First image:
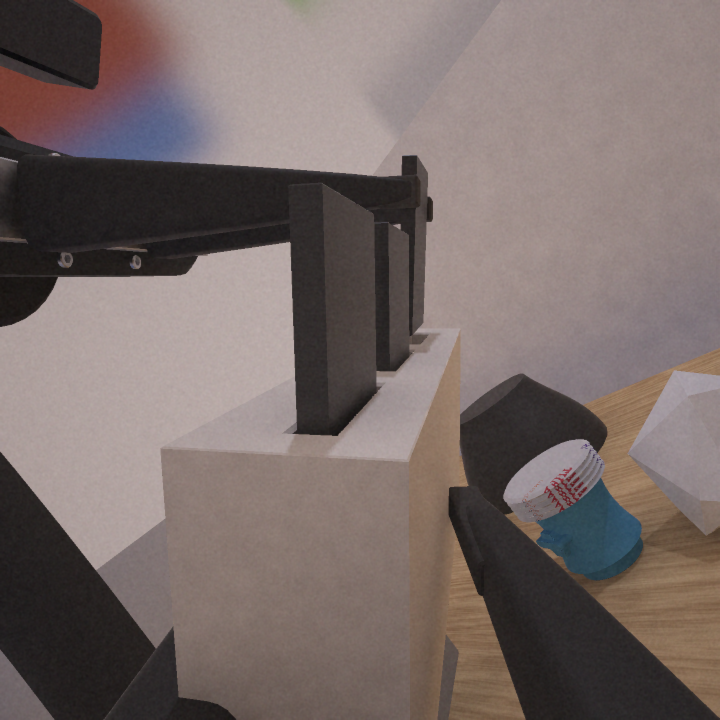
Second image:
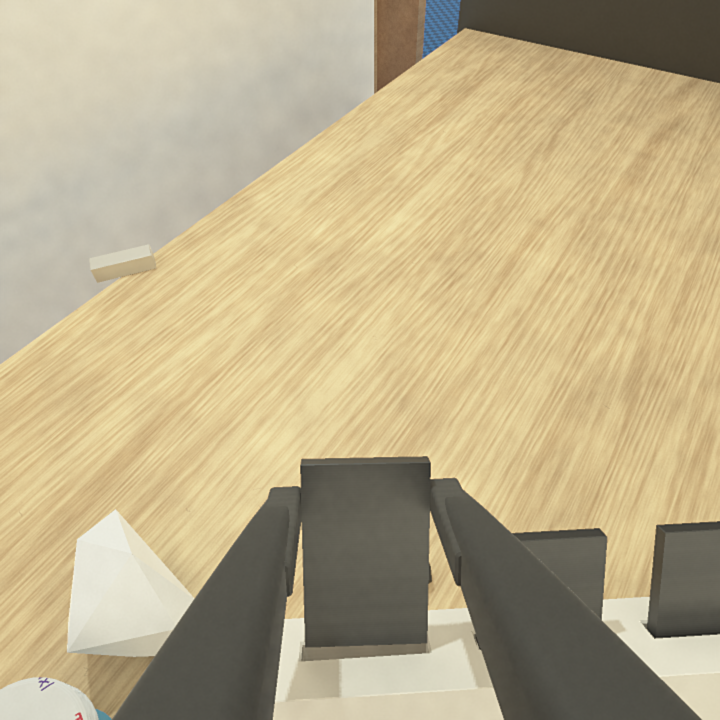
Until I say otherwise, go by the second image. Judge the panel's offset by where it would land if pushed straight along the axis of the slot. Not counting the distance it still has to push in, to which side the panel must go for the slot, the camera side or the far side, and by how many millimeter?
To the far side, 1 mm.
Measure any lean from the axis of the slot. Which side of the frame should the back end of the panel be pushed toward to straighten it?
Left
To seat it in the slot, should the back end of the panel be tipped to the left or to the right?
left
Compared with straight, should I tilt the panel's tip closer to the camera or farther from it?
Farther from the camera.
